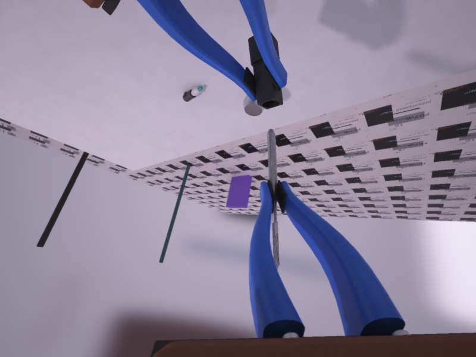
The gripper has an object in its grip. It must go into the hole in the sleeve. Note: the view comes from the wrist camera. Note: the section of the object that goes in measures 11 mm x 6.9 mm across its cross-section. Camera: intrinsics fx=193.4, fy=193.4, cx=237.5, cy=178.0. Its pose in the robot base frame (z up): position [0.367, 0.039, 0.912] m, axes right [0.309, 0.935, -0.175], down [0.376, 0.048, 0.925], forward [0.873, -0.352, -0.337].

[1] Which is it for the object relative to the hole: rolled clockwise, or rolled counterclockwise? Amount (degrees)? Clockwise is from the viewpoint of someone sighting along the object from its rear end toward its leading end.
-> Unclear from this view: somewhere between 45.0 degrees clockwise and 6.0 degrees clockwise. A closer look or another angle would help.

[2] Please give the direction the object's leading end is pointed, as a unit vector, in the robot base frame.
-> [-0.26, -0.11, -0.96]

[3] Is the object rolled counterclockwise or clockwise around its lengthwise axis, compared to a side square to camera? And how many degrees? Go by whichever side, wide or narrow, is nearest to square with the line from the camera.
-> Hard to tell from this view: probably between 19.0 degrees clockwise and 20.0 degrees counterclockwise. I'd look again from closer, or from another side.

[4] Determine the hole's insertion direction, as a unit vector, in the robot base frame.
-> [-0.42, -0.16, -0.89]

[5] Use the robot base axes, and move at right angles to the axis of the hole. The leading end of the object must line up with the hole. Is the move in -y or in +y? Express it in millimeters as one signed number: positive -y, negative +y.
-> -2

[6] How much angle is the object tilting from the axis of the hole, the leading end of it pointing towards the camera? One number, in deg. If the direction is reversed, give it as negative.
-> -9.4

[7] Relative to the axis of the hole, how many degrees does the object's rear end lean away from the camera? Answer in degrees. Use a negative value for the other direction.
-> -9.4

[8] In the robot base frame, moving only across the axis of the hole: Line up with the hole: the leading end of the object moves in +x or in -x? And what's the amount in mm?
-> Can't tell exactly from this view: probably between 6 mm -x and 7 mm +x. I'd look again from closer, or from another side.

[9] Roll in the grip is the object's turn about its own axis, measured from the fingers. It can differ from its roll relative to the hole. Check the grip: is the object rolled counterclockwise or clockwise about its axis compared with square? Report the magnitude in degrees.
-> Can't tell exactly from this view: probably between 5.0 degrees counterclockwise and 44.0 degrees counterclockwise. A closer look or another angle would help.

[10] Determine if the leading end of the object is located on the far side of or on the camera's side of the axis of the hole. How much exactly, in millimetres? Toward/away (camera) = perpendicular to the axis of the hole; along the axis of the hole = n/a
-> Can't tell exactly from this view: somewhere between 2 mm to the camera's side and 10 mm to the far side. A closer look or another angle would help.

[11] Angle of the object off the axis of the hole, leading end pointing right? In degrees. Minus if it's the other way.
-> +4.1

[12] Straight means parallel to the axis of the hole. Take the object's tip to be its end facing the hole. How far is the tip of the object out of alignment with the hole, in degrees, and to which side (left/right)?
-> 4.1 degrees, right

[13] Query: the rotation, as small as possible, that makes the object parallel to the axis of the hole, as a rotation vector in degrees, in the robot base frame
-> [-3, 10, 0]
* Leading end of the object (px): (271, 130)
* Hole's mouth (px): (270, 104)
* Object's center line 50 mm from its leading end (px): (273, 183)
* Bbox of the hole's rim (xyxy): [261, 100, 279, 107]
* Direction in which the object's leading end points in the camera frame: [-0.02, -0.99, 0.13]
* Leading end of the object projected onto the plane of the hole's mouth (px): (268, 104)
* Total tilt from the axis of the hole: 10.2 degrees
